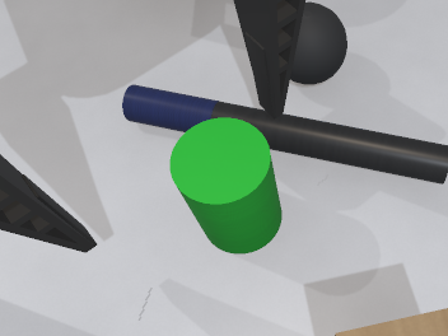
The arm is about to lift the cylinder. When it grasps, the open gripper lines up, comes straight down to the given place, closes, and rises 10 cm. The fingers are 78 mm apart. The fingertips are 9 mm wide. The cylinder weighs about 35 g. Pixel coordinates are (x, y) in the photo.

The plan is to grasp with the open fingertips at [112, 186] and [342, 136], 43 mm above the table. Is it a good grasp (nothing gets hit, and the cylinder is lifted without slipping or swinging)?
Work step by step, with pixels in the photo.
Way in: clear.
The fingers overlap it by 3 mm from their tips.
Width at the pads: 32 mm
Once gripped, the pads press on it head-on.
Weight: about 35 g
Center of mass: [232, 191], 0 mm horizontally from the middle of where it's gripped
The pads can hold that.
Answer: Yes
